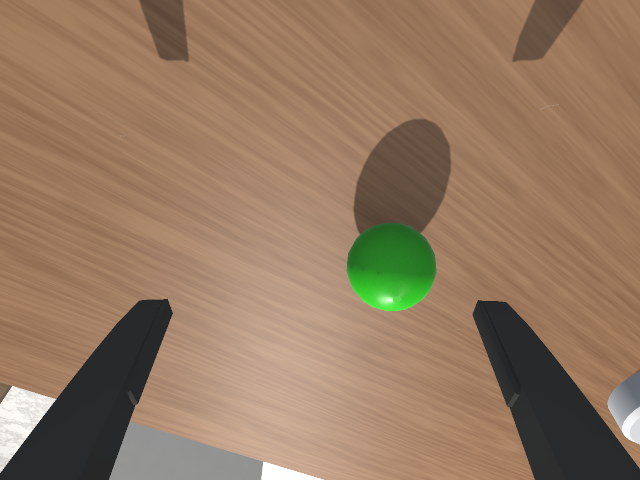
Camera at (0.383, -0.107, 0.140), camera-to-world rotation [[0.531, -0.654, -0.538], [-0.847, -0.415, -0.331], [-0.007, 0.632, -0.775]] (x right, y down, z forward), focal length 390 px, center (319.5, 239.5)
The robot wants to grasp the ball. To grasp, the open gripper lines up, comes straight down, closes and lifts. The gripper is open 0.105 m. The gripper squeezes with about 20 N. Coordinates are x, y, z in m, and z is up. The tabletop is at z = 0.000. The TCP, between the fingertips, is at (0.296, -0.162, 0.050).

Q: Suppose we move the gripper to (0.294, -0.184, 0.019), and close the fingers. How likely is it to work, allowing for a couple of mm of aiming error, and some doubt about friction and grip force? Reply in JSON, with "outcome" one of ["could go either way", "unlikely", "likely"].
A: {"outcome": "likely"}
